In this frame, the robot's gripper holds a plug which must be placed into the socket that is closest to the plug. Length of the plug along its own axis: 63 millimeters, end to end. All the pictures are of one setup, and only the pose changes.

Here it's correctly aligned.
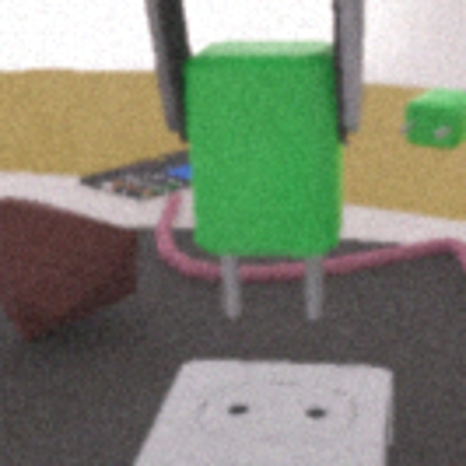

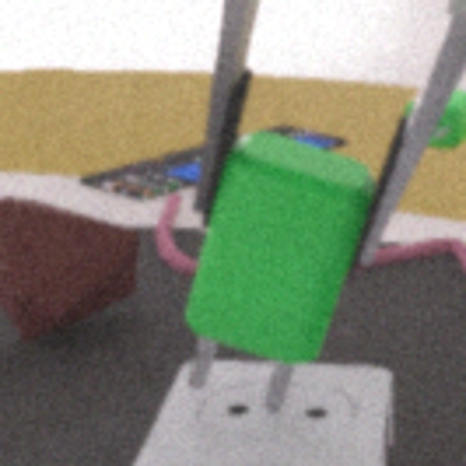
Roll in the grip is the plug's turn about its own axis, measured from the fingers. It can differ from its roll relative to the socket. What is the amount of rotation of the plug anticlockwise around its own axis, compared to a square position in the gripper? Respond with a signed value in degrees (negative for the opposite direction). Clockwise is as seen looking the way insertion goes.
0
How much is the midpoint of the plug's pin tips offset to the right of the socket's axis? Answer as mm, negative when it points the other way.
-10
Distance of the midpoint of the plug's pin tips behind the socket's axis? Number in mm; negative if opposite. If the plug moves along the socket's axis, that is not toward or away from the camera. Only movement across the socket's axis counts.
2
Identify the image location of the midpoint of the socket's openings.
[277, 411]
